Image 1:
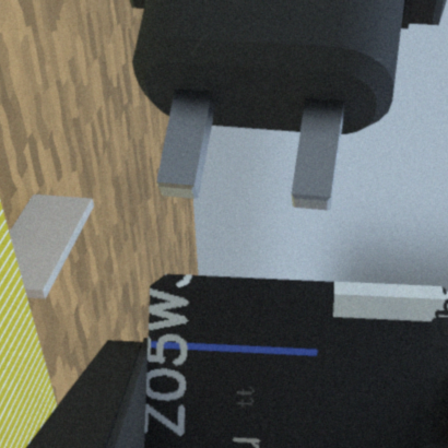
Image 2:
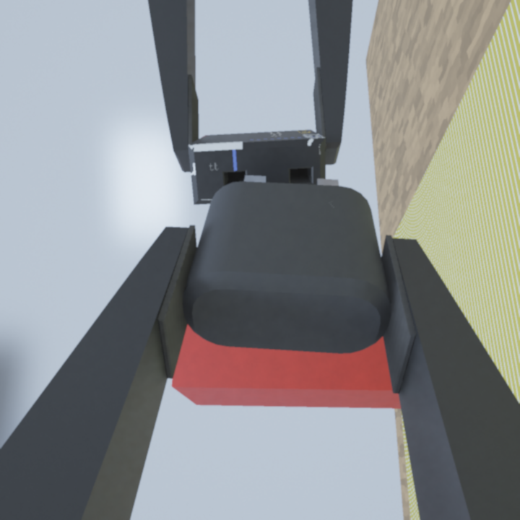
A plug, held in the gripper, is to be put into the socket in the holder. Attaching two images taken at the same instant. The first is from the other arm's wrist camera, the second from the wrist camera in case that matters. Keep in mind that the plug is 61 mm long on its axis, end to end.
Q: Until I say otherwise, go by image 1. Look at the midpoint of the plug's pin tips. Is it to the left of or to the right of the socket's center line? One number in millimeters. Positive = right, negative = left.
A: -7.0
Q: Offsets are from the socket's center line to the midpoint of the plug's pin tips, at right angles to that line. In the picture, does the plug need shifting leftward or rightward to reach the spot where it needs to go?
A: It needs shifting rightward.
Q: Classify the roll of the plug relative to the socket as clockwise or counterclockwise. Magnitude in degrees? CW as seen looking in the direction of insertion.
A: Clockwise, 5 degrees
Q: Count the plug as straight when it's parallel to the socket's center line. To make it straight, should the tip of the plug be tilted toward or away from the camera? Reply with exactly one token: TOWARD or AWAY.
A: AWAY
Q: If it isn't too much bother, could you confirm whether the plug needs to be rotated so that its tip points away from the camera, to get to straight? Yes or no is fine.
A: Yes
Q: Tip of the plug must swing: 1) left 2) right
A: 2
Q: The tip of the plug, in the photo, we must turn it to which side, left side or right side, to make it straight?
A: right
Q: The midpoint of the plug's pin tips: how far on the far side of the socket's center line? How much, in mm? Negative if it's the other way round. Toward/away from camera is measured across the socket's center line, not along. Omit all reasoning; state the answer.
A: 0.2
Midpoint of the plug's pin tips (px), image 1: (243,198)
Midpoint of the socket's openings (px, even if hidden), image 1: (282,282)
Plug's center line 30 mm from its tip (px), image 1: (269,41)
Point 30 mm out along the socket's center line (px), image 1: (292,93)
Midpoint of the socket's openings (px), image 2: (268,177)
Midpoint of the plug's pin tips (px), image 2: (291,182)
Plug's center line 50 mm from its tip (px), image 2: (286,287)
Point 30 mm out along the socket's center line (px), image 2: (269,193)
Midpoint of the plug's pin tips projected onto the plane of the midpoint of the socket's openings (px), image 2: (289,176)
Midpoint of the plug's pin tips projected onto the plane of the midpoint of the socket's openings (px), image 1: (239,280)
